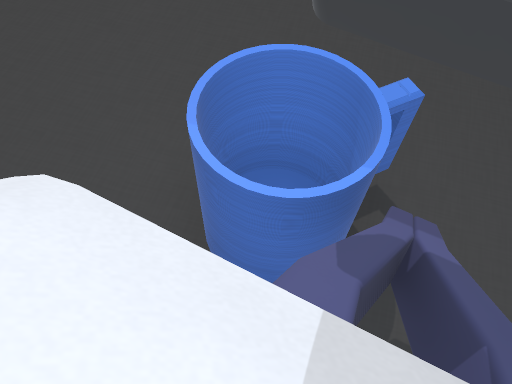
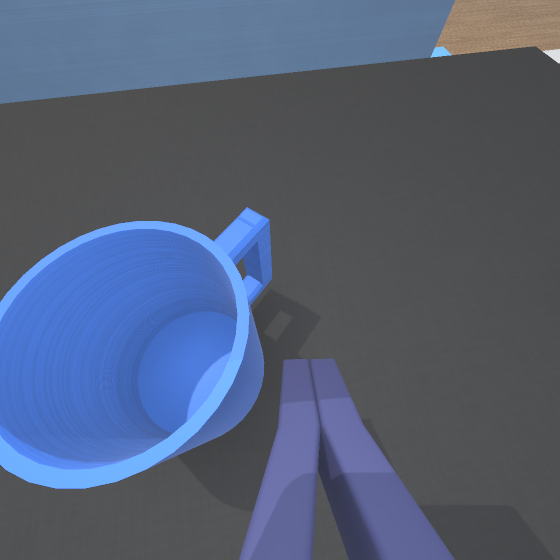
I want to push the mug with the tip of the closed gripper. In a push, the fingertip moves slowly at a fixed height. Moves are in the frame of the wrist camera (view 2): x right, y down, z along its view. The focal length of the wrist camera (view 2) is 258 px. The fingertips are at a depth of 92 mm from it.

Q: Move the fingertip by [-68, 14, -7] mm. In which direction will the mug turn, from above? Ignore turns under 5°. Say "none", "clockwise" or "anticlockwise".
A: clockwise

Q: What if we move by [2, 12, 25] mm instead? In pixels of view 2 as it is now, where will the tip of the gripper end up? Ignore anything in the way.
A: [307, 386]

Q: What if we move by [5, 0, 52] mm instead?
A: [307, 345]
